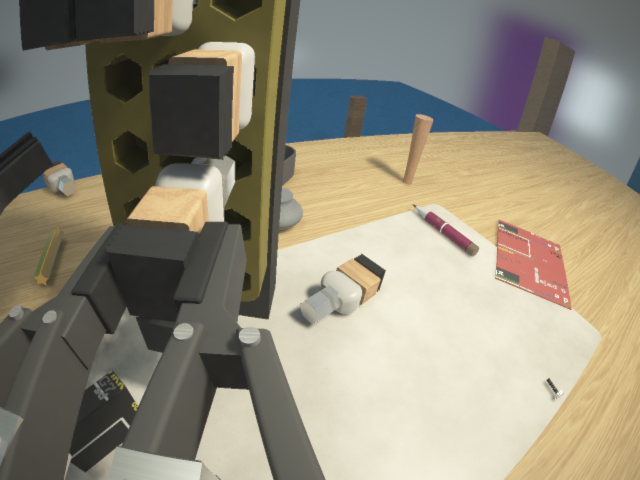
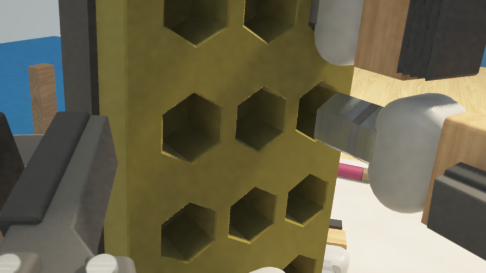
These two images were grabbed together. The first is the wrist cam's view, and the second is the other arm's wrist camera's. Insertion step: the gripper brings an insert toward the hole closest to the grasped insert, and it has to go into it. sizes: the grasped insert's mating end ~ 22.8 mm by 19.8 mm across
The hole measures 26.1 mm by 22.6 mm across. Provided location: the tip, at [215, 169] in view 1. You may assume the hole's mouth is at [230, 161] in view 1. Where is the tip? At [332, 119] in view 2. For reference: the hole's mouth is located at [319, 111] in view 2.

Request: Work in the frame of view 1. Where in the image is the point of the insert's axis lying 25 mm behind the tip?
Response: [200, 195]

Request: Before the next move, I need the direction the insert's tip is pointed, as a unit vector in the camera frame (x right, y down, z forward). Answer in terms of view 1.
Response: [0.00, -0.61, 0.80]

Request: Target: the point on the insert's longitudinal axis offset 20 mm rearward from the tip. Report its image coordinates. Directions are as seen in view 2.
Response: [374, 135]

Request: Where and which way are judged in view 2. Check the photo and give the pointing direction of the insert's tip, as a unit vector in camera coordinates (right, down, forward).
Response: [-0.60, -0.32, 0.73]

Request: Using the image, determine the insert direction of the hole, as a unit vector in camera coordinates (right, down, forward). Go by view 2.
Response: [-0.55, -0.33, 0.77]

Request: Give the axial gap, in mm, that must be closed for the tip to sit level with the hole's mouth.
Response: 12 mm

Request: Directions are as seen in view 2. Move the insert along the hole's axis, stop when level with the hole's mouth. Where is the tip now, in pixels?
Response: [312, 110]

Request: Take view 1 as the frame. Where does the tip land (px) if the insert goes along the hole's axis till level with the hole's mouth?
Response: [222, 159]

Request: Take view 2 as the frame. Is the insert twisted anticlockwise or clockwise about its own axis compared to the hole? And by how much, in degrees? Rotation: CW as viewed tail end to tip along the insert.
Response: 1° anticlockwise

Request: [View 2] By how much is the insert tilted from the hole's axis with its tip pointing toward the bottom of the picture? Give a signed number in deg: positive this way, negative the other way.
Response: 1

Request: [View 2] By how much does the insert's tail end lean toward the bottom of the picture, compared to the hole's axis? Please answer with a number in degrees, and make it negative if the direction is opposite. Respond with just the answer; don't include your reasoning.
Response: -1

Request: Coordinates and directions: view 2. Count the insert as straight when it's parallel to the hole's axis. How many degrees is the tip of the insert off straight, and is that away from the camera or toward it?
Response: 3°, toward the camera

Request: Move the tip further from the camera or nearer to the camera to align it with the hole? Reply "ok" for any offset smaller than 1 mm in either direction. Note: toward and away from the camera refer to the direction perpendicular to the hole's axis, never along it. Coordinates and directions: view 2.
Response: Further

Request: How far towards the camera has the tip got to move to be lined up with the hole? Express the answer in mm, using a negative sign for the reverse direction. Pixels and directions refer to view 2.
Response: -4
